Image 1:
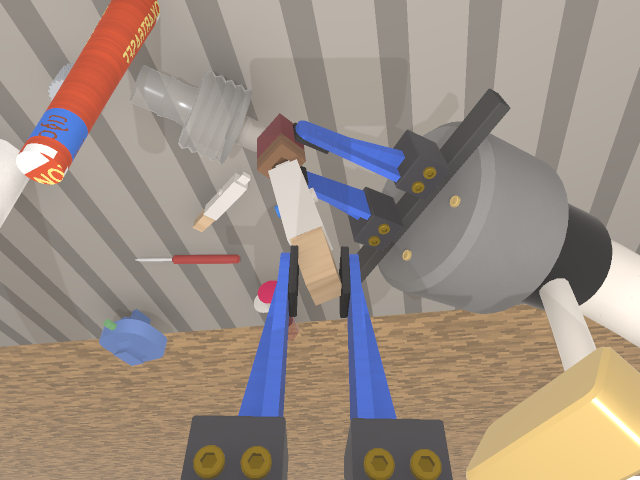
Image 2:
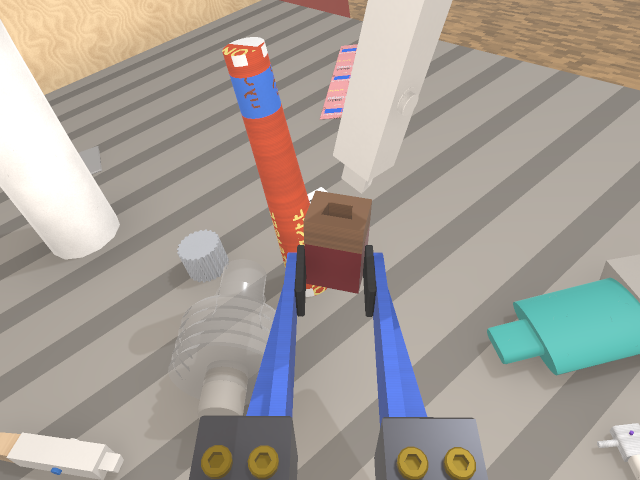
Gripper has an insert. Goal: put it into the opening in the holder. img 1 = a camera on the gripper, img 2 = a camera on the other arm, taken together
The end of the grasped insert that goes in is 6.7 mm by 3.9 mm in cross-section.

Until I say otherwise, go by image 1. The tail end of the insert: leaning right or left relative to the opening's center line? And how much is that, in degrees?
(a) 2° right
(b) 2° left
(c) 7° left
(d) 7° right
d

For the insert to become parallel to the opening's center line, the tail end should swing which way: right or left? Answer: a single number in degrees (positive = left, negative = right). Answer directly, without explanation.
+7

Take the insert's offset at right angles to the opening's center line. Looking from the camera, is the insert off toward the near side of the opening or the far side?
Near side

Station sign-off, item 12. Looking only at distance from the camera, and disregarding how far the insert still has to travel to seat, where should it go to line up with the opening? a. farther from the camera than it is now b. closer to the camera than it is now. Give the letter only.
a

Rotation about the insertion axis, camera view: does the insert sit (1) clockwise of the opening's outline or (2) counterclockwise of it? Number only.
1

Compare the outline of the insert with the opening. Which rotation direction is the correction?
Counterclockwise

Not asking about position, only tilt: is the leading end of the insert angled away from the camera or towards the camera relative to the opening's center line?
Away

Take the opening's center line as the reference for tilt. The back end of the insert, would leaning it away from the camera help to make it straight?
Yes

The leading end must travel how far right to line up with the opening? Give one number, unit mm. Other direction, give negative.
-1

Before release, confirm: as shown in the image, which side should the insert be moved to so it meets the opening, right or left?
Left
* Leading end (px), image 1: (284, 167)
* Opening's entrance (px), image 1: (281, 165)
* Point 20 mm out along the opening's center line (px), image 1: (283, 197)
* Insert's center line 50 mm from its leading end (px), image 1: (311, 246)
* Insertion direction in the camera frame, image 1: [-0.09, -0.67, 0.74]
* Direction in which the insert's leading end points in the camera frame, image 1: [-0.21, -0.56, 0.80]
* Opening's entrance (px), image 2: (338, 210)
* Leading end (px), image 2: (356, 183)
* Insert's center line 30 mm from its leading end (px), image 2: (390, 66)
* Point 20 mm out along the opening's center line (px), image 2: (340, 141)
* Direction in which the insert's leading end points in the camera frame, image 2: [-0.16, 0.65, 0.74]
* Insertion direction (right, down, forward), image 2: [0.01, 0.70, 0.72]
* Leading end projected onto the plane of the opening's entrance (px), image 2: (355, 206)
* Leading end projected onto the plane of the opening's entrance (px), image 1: (283, 156)
